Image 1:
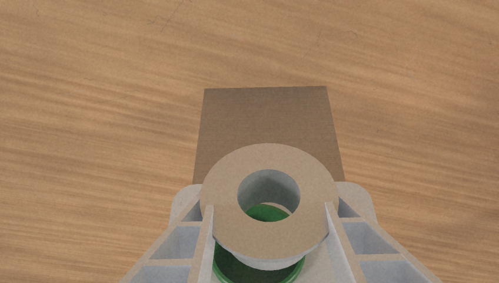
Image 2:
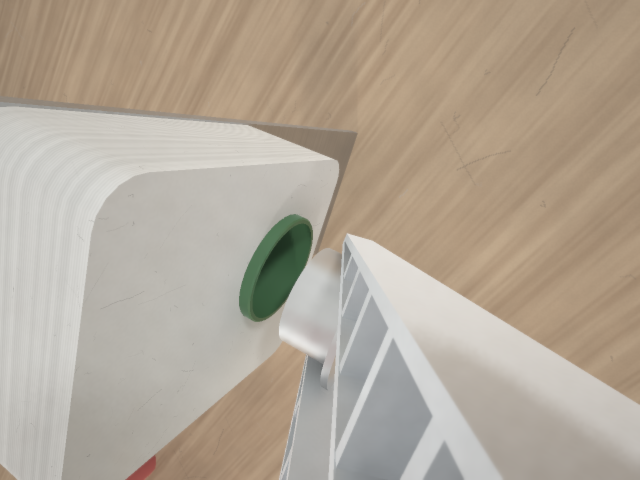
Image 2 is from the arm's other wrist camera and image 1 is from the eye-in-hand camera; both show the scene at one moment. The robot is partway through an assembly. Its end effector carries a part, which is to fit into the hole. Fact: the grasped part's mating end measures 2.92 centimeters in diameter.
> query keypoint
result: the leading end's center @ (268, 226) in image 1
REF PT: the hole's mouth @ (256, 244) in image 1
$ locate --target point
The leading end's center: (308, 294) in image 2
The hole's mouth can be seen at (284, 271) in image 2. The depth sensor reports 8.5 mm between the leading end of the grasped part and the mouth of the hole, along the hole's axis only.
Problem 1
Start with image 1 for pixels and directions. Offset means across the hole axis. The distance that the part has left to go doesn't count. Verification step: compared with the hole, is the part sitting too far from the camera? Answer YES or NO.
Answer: YES
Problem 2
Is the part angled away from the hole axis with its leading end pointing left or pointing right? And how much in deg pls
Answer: 0°
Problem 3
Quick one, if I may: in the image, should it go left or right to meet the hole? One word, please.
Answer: left
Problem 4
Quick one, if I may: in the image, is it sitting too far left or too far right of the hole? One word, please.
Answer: right
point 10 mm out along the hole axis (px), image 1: (256, 228)
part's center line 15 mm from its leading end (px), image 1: (268, 199)
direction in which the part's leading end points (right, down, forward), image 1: [0.03, 0.68, 0.73]
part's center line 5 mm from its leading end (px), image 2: (323, 302)
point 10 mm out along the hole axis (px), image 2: (314, 286)
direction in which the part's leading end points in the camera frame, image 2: [-0.86, -0.41, 0.32]
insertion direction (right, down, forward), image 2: [-0.86, -0.41, 0.32]
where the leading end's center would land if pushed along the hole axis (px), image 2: (283, 281)
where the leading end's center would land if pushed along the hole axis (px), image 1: (268, 239)
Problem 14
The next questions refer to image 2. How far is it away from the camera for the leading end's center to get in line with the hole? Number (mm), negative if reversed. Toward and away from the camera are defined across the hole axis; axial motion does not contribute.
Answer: -3.3
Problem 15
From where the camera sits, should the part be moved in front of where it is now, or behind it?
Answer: in front
